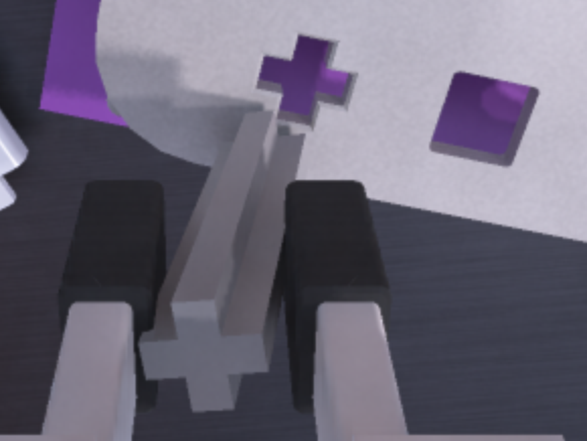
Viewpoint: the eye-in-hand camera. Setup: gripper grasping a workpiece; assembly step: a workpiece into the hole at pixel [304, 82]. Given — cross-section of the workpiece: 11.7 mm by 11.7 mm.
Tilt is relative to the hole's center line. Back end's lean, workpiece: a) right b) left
b
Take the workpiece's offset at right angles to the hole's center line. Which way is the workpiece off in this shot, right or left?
It's off to the left.
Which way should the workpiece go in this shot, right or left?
It should go right.
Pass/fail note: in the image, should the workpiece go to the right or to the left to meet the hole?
To the right
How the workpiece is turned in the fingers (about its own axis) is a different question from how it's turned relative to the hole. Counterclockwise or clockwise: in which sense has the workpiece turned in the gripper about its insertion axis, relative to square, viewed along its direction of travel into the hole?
Counterclockwise
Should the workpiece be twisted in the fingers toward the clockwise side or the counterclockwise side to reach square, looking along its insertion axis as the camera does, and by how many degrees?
the clockwise side, 9 degrees
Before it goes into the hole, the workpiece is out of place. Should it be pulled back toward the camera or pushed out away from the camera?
Pulled back
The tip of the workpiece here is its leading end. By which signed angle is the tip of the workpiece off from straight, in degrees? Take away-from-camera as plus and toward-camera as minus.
+6°
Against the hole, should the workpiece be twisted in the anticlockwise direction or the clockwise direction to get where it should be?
clockwise
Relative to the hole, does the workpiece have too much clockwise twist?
No.
